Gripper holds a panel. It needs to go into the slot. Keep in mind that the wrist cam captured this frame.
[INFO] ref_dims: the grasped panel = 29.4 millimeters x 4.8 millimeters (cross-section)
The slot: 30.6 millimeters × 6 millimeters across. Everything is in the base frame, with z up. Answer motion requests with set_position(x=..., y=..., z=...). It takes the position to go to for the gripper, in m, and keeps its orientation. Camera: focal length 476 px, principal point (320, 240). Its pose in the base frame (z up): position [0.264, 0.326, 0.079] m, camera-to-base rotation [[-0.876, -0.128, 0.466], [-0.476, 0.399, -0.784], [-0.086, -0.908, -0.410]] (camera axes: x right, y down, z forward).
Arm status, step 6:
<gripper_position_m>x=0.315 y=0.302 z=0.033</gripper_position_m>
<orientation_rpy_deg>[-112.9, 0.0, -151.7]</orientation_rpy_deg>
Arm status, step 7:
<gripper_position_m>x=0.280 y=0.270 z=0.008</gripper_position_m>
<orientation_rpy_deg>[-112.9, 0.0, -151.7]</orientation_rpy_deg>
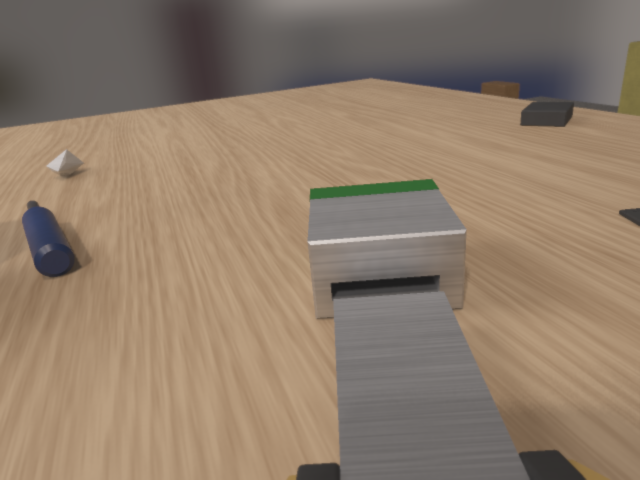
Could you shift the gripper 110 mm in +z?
set_position(x=0.280, y=0.270, z=0.118)
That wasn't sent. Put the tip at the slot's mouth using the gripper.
set_position(x=0.283, y=0.264, z=0.008)
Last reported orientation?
[-112.9, 0.0, -151.7]
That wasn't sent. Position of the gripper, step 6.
x=0.315 y=0.302 z=0.033
